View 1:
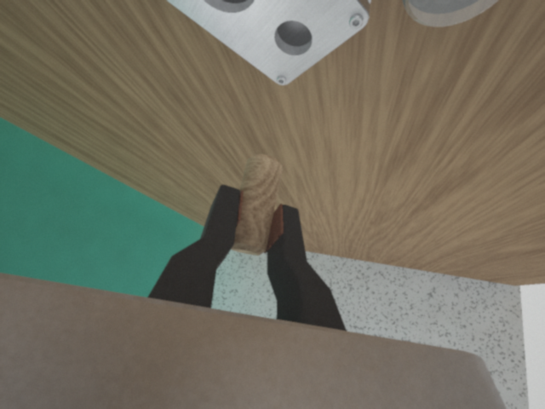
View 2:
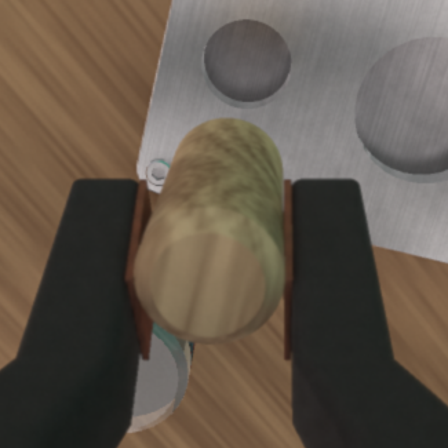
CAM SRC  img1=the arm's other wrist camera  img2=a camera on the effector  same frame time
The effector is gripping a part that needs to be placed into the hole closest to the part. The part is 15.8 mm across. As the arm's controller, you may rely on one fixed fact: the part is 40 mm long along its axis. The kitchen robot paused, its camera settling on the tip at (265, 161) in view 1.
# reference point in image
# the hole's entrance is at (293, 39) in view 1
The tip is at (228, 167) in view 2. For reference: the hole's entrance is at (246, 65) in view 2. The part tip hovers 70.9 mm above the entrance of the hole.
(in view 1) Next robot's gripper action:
It's lined up and straight, so slide it straight in.
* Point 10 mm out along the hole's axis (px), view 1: (289, 54)
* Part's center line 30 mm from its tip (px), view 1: (250, 227)
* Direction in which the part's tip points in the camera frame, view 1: [0.20, -0.94, 0.29]
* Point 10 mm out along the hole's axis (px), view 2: (245, 74)
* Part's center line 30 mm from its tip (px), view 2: (214, 248)
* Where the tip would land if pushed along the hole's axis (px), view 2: (246, 69)
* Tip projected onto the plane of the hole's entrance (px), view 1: (294, 38)
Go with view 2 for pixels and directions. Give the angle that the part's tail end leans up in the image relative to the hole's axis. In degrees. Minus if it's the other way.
0
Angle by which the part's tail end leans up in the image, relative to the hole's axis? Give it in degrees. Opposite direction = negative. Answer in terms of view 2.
0
